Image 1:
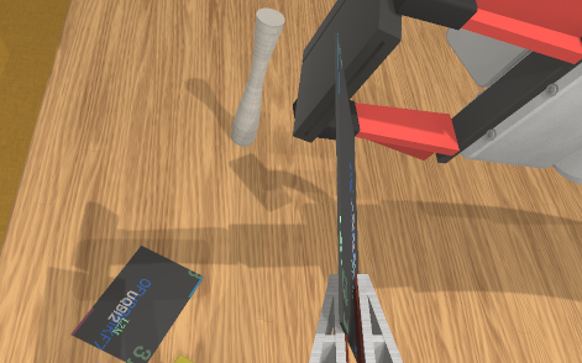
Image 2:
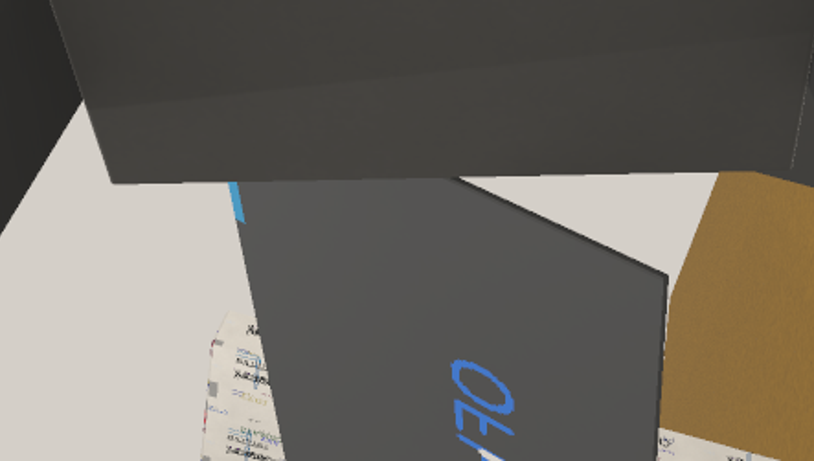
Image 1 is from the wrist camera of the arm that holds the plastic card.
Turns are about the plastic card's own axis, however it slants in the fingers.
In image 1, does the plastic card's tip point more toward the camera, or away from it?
Away
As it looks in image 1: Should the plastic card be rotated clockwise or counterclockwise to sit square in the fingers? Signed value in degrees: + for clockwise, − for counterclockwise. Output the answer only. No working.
8.6
